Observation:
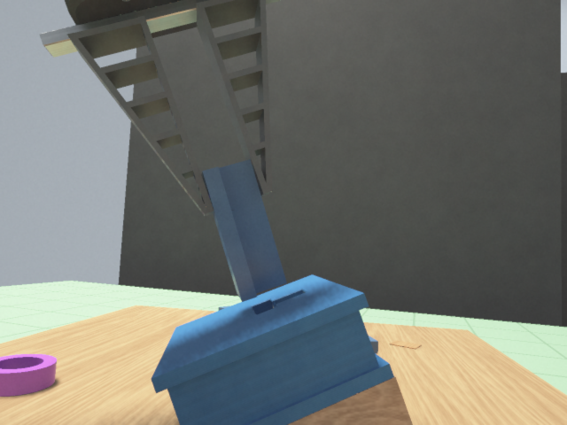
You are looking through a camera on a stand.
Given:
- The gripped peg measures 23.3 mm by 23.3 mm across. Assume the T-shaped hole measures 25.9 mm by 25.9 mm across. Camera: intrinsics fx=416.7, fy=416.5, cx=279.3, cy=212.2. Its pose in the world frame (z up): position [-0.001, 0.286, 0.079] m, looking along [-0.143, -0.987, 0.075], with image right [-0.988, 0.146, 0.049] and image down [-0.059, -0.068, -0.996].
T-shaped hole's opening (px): [279, 300]
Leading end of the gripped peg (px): [262, 289]
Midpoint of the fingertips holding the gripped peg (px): [237, 203]
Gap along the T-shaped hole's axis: 7.6 mm
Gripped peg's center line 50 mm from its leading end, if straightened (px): [227, 191]
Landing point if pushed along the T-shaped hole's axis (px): [267, 304]

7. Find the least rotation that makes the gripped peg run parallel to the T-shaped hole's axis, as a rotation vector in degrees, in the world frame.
[4, 3, -2]

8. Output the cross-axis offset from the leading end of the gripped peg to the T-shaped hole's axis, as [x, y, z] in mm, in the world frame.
[-5.3, 1.6, 2.2]

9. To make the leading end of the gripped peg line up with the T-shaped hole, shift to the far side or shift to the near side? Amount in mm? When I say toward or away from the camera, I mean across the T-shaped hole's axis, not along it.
Unclear from this view: somewhere between 8.0 mm to the near side and 3.0 mm to the far side. I'd look again from closer, or from another side.

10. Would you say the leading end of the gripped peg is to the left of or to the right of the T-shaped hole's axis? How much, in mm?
Left, 5.8 mm

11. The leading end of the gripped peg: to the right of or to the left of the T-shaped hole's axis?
Left

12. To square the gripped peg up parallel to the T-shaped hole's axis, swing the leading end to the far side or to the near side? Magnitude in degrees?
Near side, 4 degrees

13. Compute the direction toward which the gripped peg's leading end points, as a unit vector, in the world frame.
[-0.34, -0.08, -0.94]
